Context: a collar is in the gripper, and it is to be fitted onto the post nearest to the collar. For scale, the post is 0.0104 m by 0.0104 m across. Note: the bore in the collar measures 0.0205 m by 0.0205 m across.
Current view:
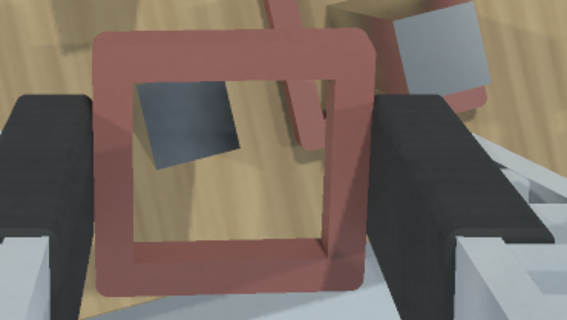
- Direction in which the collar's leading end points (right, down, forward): [-0.05, -0.30, 0.95]
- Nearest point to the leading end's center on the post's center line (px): (210,140)

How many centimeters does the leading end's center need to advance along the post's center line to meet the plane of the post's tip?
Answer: Hard to tell from nearly end-on: about 1.40 to 3.10 cm. A look from the side would help.

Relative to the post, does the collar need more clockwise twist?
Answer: No.

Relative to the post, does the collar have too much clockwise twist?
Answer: Yes.

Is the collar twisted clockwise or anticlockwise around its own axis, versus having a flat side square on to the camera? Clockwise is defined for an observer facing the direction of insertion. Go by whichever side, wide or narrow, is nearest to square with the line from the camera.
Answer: Clockwise

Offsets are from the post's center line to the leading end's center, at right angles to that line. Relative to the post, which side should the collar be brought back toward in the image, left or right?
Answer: Left
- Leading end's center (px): (228,154)
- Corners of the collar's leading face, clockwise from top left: (92,30), (368,26), (355,269), (96,275)
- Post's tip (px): (188,117)
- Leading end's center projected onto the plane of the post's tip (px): (205,129)
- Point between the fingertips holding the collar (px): (230,166)

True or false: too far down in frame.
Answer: True

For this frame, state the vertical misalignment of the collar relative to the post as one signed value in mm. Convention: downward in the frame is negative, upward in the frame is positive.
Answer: -1.5 mm

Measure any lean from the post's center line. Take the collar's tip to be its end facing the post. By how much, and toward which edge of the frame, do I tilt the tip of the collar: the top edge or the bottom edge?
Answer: 16° toward the bottom edge

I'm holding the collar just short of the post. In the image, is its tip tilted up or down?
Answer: Up
